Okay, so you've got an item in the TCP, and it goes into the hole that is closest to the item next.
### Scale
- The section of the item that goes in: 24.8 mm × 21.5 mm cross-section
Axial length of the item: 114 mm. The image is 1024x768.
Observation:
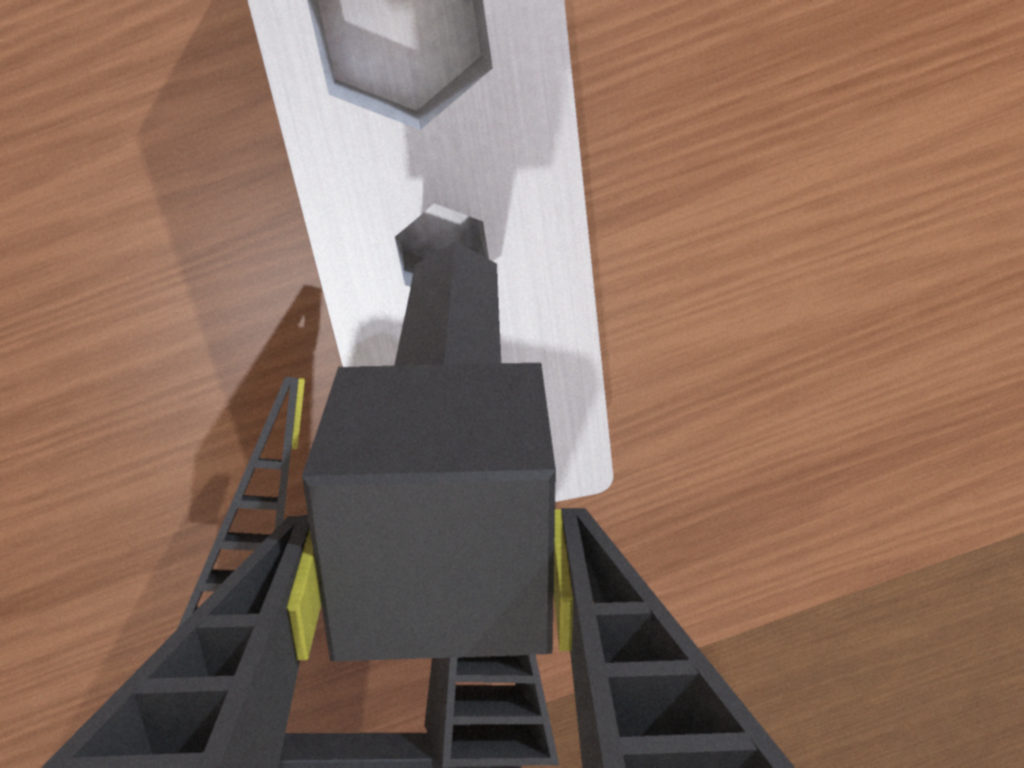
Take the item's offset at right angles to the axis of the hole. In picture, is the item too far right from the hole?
Yes
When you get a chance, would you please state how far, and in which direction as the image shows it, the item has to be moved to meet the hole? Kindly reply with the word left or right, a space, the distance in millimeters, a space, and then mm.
left 2 mm
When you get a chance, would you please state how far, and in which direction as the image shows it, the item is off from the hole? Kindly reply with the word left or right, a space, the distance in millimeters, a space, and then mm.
right 2 mm
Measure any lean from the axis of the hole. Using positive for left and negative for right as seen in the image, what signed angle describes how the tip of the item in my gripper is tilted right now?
-6°
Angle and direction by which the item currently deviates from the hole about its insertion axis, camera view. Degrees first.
7° clockwise
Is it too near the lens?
No
